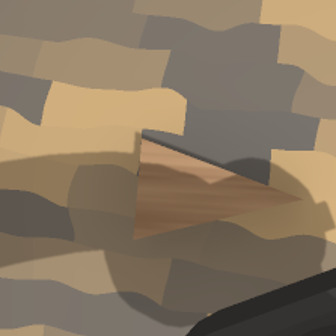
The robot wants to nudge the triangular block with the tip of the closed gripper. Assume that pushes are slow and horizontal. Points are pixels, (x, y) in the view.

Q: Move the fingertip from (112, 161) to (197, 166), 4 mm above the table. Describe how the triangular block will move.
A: It slides, and turns clockwise by about 30° (seen from above).
